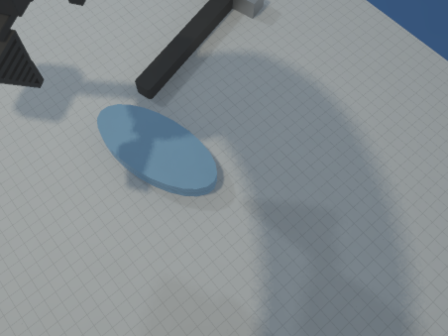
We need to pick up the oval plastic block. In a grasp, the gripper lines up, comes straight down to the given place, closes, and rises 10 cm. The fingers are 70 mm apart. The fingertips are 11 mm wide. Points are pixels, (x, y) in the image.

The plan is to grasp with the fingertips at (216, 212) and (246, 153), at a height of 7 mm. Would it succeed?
No
